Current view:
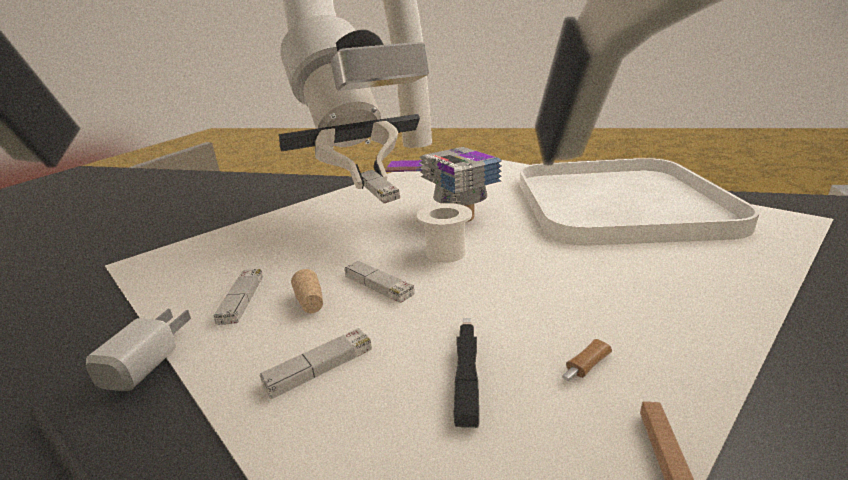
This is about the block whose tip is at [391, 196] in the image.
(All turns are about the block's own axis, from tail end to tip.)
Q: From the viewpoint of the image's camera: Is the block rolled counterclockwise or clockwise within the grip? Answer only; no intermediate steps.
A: Counterclockwise
